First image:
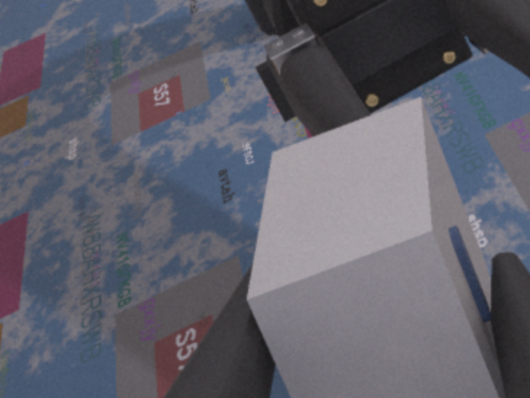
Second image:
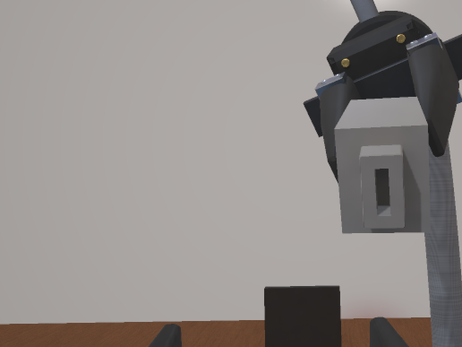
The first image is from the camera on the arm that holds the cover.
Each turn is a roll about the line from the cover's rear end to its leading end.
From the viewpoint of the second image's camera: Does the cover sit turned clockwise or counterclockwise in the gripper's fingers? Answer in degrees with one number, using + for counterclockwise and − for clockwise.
-20
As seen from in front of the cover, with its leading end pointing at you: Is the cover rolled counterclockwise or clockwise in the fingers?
Clockwise
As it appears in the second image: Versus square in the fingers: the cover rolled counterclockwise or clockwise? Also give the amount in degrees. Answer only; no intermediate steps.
20° clockwise
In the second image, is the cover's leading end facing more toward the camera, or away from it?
Toward
